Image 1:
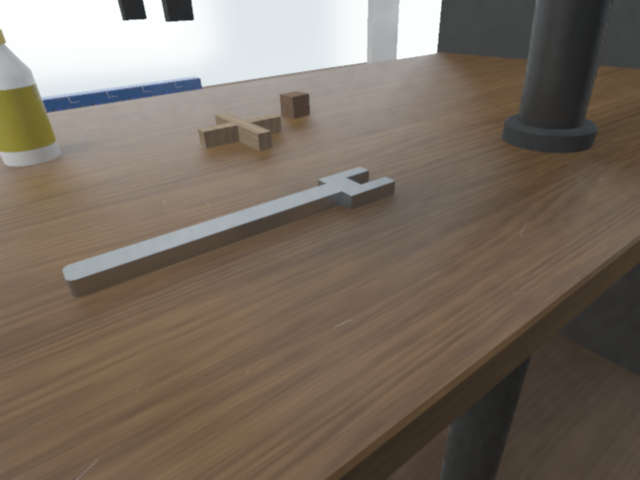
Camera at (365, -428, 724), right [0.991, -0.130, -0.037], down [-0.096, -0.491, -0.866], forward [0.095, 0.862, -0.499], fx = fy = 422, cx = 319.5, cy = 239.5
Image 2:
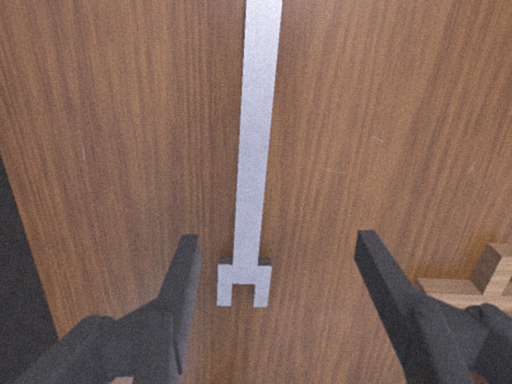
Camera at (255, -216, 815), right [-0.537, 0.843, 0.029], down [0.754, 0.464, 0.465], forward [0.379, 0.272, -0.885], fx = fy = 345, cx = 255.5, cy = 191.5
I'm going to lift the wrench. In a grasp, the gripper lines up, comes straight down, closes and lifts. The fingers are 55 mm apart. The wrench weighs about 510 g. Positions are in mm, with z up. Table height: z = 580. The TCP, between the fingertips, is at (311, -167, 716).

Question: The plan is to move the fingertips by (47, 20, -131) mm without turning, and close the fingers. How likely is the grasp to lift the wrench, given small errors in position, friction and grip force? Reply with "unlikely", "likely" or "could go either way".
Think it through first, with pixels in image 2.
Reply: Open fingertips: (214, 197) and (286, 195)
Their height above the table: 5 mm
Way in: clear.
The fingers overlap it by 7 mm from their tips.
Width at the pads: 20 mm
Once gripped, the pads press on it about 5° from head-on.
Weight: about 510 g
Center of mass: (249, 194), 2 mm horizontally from the middle of where it's gripped
The pads can hold that.
Answer: likely

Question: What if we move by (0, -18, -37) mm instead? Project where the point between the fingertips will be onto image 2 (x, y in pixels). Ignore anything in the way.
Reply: (236, 177)

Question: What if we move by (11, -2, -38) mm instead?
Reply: (254, 211)

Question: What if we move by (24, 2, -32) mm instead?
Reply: (247, 244)

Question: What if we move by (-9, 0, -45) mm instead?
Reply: (281, 172)

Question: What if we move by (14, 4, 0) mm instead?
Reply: (266, 277)

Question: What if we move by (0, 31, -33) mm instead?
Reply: (327, 231)

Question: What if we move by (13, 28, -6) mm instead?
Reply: (315, 289)
